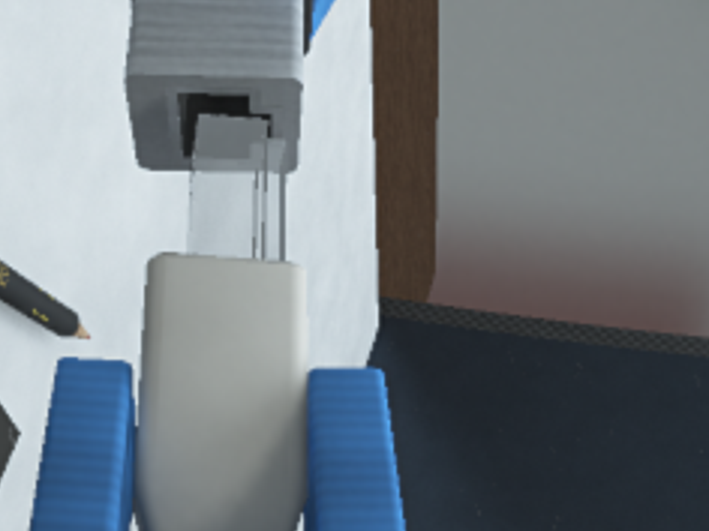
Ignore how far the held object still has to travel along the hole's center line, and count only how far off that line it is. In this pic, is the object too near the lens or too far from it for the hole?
Too near

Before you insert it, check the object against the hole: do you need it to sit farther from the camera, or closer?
Farther

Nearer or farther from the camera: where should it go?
farther

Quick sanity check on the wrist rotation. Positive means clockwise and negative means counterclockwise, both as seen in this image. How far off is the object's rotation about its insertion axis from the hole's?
6°

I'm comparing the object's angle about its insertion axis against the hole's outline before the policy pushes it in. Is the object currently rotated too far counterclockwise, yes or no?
No.

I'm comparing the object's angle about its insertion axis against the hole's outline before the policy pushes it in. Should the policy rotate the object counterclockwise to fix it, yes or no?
Yes.

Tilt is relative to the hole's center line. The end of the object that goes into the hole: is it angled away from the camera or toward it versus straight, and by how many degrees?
Toward the camera, 2°

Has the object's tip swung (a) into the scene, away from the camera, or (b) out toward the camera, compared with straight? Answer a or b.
b

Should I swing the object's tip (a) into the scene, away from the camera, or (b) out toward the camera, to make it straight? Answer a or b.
a

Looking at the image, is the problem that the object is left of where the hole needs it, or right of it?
It's right of it.

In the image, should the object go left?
Yes

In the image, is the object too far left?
No
